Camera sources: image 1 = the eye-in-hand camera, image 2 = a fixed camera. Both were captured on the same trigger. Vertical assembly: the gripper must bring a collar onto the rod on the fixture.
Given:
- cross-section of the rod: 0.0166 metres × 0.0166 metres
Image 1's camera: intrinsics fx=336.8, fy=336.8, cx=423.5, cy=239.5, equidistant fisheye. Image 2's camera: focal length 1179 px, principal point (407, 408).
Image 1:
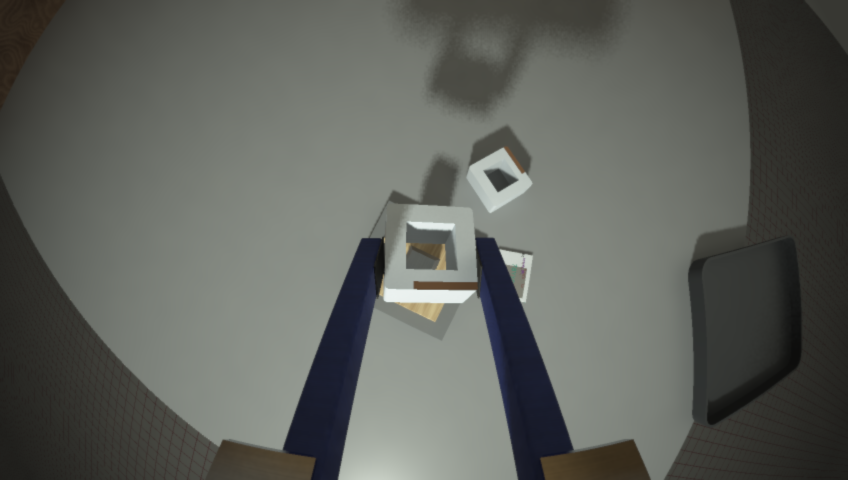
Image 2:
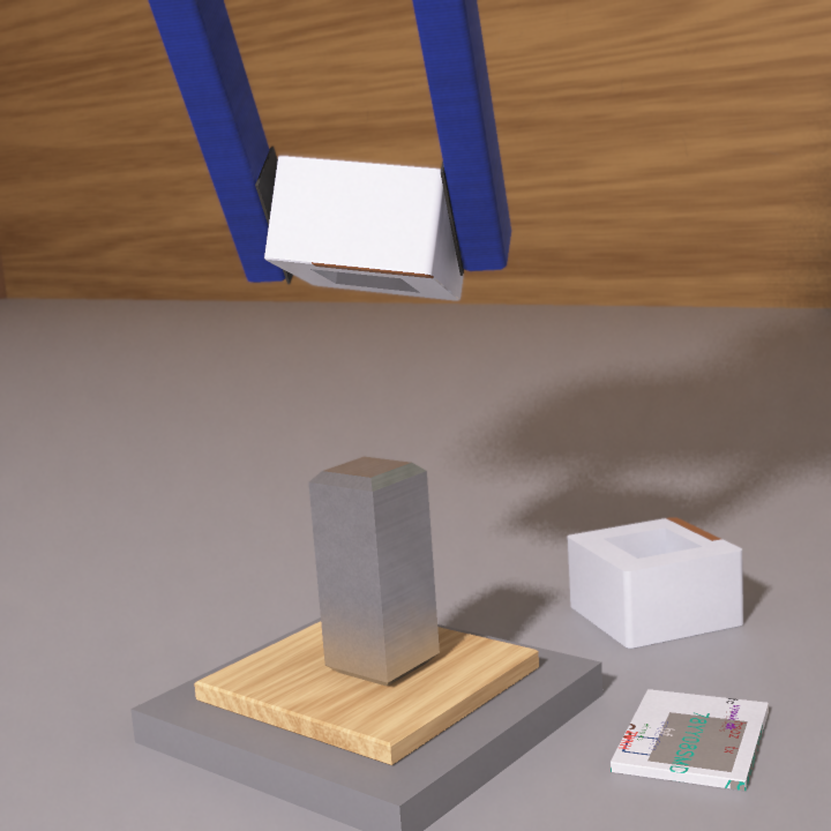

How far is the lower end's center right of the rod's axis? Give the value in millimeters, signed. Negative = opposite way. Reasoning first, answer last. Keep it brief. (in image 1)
Lower end at (424, 263), rod at (418, 266)
Gap along the axis ≈ 36.5 mm
Pushed straight on, it lands at (424, 269)
Its miss has a component of 6.6 px right
Scale that way ≈ 2.01 px/mm
Offset = 6.6 / 2.01 = 3.3 mm
Answer: 3.3
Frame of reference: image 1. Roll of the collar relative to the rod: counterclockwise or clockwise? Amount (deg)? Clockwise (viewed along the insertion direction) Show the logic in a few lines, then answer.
Across its lower end, its midline runs from (384, 262) to (462, 264)
Matched to the rod, that would run from (388, 246) to (460, 281)
So it's rolled about 26° counterclockwise
Answer: 26° counterclockwise
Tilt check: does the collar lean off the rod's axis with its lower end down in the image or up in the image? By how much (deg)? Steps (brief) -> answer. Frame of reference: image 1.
Lower end at (424, 263)
10 mm back along its center line: (427, 254)
If it were straight, that would be at (423, 261)
The difference has a component of 7.1 px up in the image
At about 2.76 px/mm, that's 7.1 / 2.76 = 2.6 mm
Its rear end leans asin(2.6 / 10) = 15° that way, so its lower end points down in the image
Answer: 15° down
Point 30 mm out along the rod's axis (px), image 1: (416, 261)
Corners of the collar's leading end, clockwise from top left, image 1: (385, 226), (460, 229), (465, 303), (383, 302)
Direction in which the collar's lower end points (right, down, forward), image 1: [-0.14, 0.40, 0.91]
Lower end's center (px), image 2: (366, 281)
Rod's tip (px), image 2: (367, 466)
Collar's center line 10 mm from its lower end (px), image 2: (374, 228)
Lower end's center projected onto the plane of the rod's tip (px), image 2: (381, 468)
